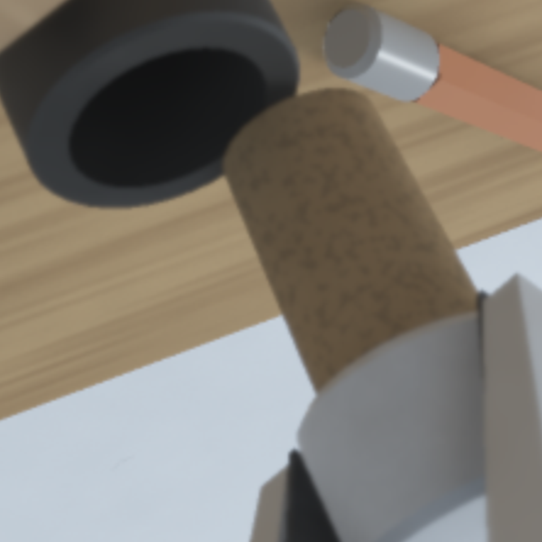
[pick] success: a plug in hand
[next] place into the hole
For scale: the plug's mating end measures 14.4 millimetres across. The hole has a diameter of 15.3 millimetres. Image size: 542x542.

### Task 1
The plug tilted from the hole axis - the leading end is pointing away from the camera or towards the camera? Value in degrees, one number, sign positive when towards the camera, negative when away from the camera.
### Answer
0.5
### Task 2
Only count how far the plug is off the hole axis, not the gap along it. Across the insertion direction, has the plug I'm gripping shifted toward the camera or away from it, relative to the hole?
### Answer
It has shifted away from the camera.
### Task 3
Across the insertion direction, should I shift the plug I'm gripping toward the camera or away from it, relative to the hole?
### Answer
I should shift it toward the camera.
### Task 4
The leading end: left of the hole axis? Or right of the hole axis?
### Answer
right
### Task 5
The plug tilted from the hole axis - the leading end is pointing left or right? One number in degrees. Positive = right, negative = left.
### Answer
0.9
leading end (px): [300, 143]
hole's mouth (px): [169, 121]
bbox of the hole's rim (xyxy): [69, 47, 266, 188]
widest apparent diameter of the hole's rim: 210 px
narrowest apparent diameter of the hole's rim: 122 px
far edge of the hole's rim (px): [198, 170]
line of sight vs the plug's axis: 59.7°
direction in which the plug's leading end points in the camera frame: [-0.41, -0.87, 0.27]
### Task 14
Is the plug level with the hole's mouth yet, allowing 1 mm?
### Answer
yes
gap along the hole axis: 0.3 mm
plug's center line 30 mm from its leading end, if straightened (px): [464, 466]
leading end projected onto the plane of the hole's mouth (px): [298, 140]
